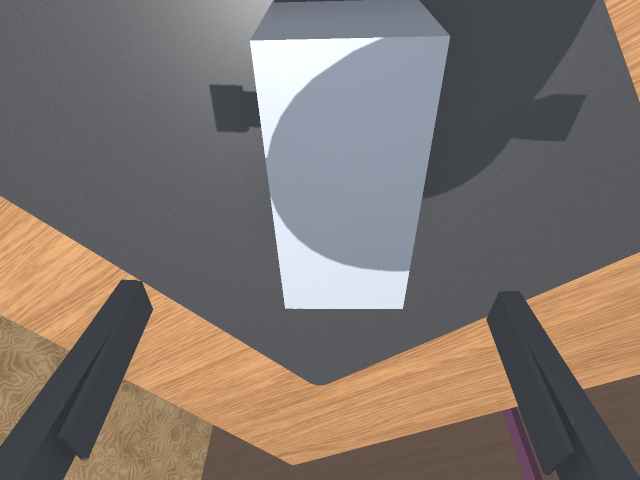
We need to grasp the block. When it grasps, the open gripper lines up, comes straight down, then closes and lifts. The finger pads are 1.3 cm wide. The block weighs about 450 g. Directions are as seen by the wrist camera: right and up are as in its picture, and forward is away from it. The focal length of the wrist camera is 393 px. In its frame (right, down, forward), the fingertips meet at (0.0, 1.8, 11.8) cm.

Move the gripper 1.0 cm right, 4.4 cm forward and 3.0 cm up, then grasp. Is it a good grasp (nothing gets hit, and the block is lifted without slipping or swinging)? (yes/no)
no

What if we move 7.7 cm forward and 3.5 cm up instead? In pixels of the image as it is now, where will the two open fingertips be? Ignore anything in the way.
(215, 202) and (424, 208)

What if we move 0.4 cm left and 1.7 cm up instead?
(133, 237) and (477, 247)

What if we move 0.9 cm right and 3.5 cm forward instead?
(211, 282) and (476, 290)

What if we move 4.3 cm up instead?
(147, 150) and (491, 160)

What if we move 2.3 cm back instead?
(107, 308) and (532, 320)

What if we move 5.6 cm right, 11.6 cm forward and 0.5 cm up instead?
(326, 258) and (500, 263)

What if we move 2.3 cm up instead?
(148, 218) and (491, 228)
